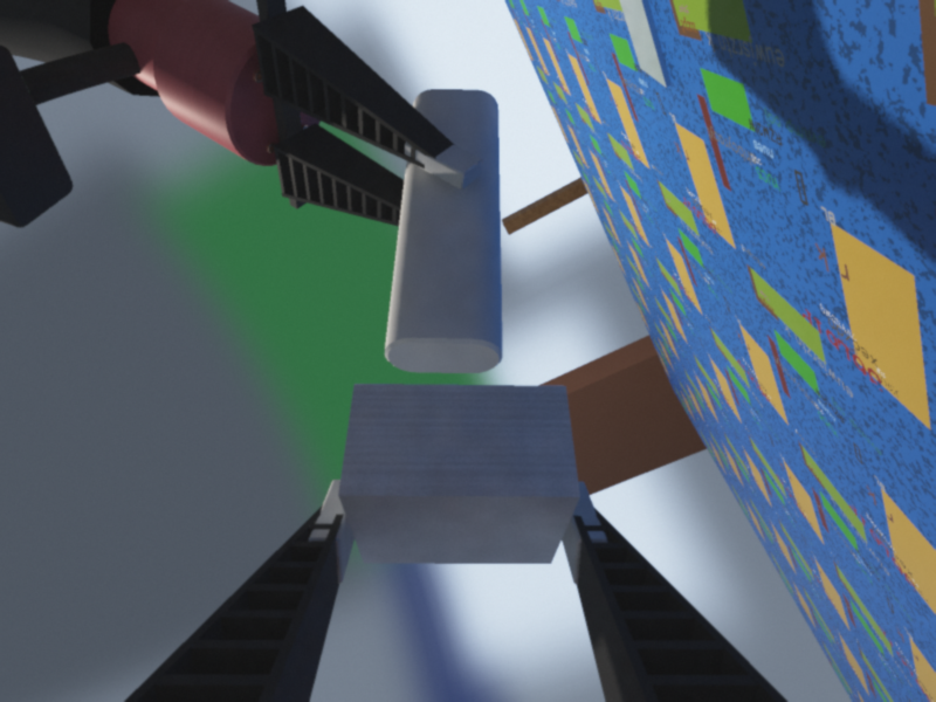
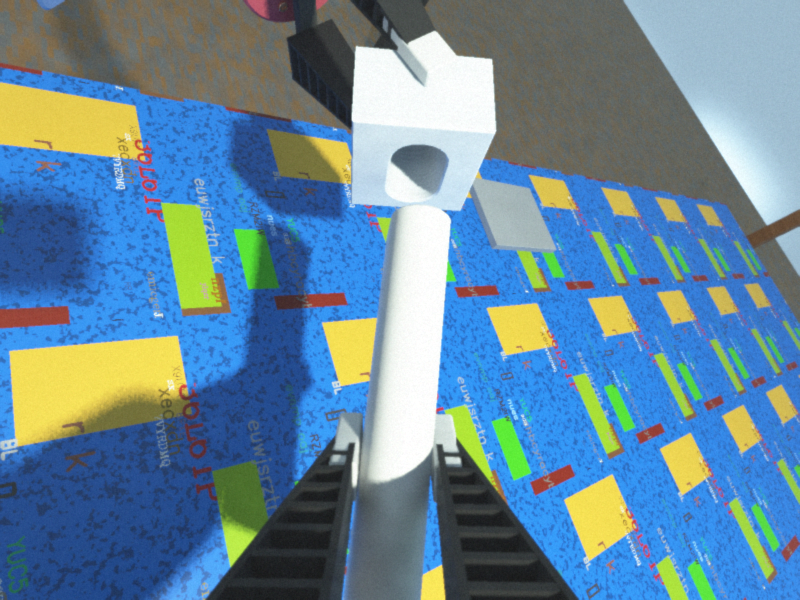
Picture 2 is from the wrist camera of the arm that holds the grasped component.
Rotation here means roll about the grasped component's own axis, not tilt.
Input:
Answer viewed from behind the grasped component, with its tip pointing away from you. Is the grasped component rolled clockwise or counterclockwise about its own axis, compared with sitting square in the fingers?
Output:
Clockwise
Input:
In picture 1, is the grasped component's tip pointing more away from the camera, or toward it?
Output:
Toward
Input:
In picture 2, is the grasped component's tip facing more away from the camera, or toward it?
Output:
Away
